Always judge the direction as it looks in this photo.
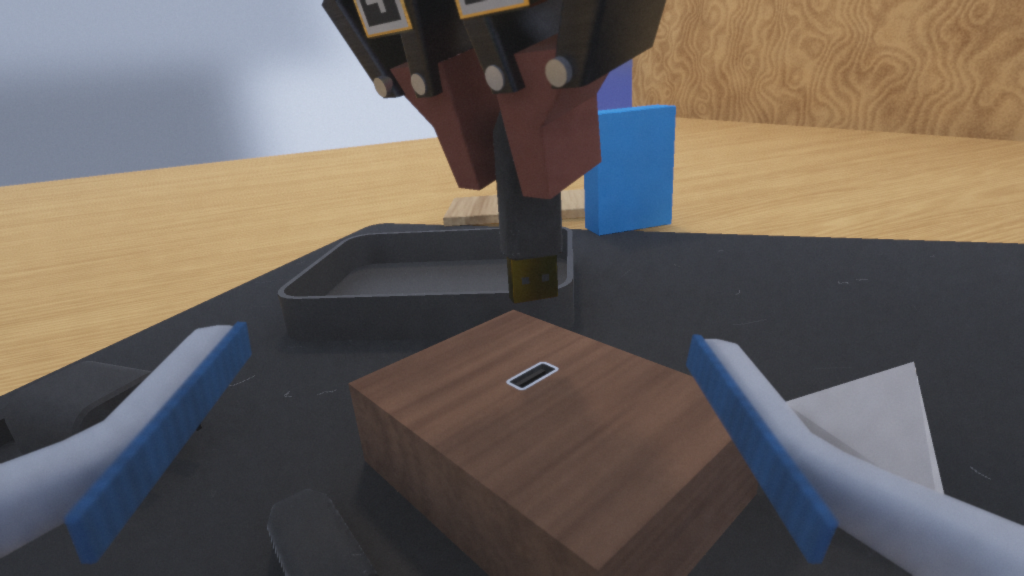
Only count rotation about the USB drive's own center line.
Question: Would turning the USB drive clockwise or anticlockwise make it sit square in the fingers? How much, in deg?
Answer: Anticlockwise, 29 degrees
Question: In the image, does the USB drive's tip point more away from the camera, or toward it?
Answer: Away
